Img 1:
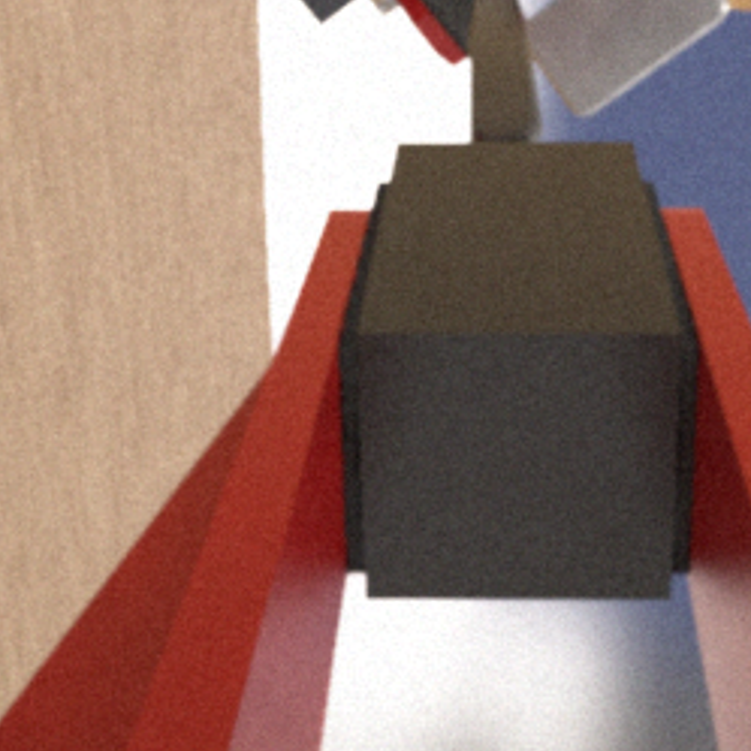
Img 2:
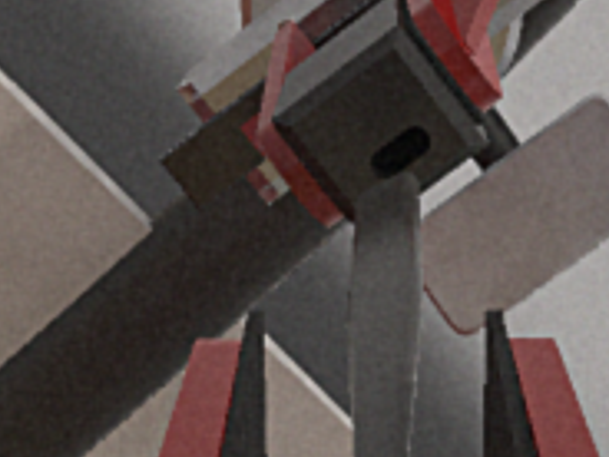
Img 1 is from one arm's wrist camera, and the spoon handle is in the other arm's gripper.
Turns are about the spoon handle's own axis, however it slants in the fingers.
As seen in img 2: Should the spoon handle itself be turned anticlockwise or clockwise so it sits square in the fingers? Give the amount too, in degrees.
27.9° clockwise
